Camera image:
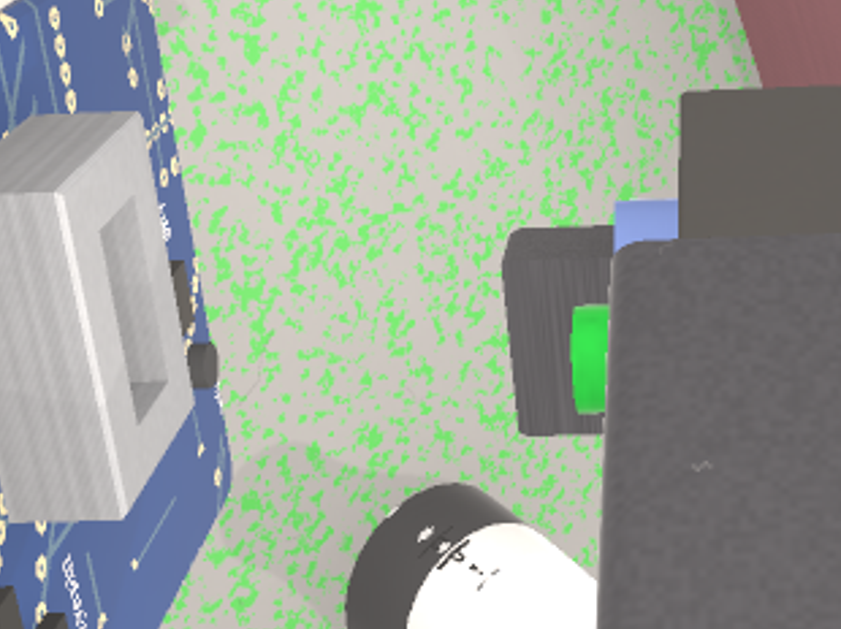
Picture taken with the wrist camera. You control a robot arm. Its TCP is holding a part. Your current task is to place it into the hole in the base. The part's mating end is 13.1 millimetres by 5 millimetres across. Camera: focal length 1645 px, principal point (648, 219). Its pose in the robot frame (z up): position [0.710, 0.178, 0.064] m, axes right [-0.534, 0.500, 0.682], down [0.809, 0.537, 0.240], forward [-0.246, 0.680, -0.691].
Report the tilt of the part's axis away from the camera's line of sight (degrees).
82°

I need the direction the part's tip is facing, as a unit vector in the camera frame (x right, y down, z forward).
[-1.00, 0.04, 0.06]

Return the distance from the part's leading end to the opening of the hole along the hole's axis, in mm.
28 mm

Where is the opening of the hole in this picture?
(135, 310)

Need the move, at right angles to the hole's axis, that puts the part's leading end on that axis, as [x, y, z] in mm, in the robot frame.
[-2.9, 1.8, -3.4]

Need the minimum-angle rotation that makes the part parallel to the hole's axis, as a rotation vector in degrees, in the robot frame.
[0, 0, 0]

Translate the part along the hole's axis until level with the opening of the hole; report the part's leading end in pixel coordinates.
(113, 346)

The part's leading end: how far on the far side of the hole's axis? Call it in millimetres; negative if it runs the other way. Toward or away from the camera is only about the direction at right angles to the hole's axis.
-4

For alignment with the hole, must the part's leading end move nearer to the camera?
no

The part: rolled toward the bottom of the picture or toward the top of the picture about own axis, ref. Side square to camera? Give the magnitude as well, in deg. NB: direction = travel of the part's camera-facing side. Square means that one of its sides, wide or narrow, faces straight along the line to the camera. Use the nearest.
down, 28°

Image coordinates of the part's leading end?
(514, 333)

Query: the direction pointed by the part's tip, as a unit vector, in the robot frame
[0.55, -0.44, -0.71]

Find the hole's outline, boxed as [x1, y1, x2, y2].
[99, 194, 168, 426]

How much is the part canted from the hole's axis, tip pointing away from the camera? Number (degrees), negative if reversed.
0
